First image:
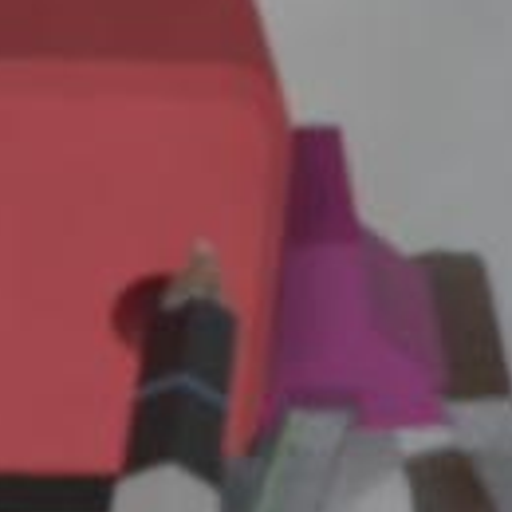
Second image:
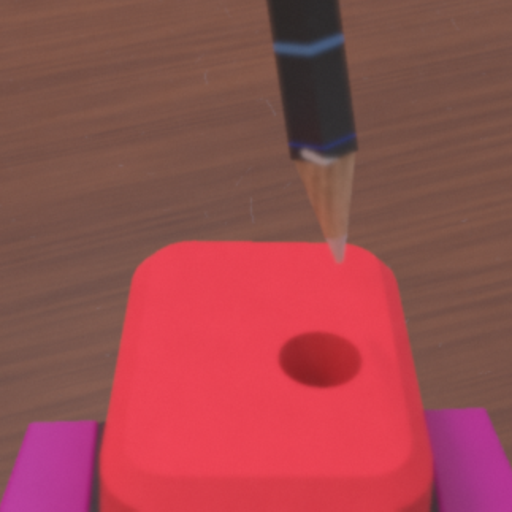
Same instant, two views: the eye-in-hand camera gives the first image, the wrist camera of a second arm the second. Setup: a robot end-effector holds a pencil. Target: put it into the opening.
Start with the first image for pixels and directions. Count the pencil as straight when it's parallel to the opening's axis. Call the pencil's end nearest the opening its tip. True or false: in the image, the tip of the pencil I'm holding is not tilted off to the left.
True
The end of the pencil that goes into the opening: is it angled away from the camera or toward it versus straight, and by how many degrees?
Away from the camera, 3°
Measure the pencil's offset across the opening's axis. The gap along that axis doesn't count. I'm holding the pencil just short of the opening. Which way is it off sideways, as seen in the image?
Right.
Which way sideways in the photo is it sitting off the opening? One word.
right
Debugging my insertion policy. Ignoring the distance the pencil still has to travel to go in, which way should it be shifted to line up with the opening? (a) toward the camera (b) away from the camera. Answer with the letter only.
b
